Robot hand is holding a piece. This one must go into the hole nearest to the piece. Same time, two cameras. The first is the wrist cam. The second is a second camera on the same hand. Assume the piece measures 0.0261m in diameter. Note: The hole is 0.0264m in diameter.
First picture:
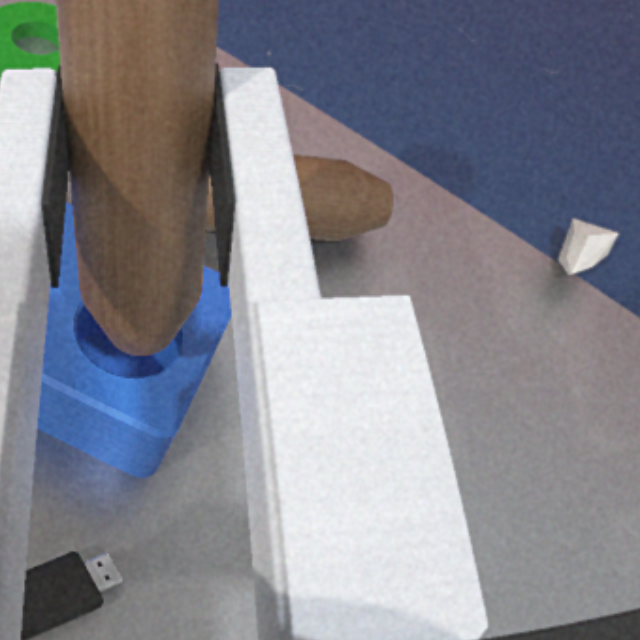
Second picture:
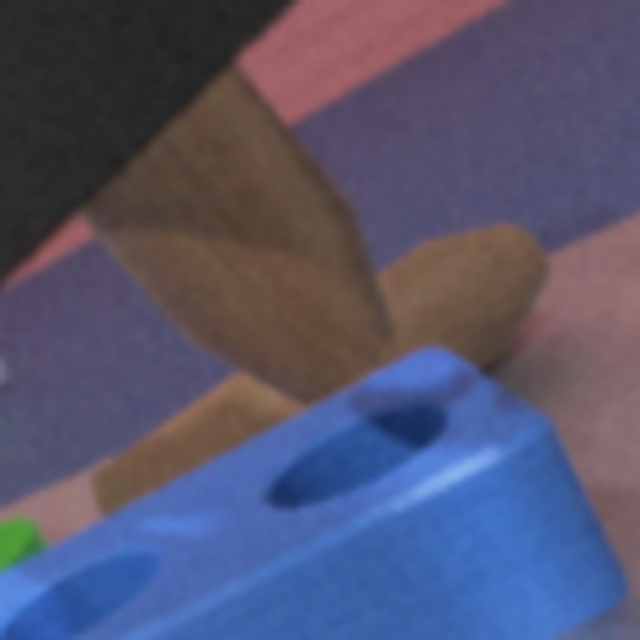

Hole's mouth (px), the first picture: [130, 329]
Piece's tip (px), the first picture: [141, 328]
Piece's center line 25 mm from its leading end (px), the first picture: [140, 253]
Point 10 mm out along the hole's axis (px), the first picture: [138, 306]
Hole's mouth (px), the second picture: [353, 452]
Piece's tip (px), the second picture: [345, 364]
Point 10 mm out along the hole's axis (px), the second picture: [320, 389]
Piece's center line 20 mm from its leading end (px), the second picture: [245, 246]
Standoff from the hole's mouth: 13.6 mm
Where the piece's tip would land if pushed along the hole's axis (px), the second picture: [391, 454]
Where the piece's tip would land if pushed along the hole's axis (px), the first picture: [130, 359]
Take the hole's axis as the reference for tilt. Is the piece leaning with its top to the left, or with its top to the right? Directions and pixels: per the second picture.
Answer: Top to the left
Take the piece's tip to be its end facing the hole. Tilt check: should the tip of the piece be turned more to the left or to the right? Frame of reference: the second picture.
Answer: left
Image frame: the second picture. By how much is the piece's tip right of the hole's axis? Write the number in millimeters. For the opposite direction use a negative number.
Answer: 4.3
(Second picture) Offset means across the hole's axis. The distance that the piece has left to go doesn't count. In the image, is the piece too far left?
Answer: No
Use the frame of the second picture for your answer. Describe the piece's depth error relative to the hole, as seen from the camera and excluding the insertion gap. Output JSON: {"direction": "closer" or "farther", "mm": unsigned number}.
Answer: {"direction": "closer", "mm": 7.6}
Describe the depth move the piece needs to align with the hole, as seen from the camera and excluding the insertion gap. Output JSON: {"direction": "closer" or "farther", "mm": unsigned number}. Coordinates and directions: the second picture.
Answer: {"direction": "farther", "mm": 7.6}
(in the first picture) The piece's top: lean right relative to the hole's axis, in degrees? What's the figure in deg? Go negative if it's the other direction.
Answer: -12
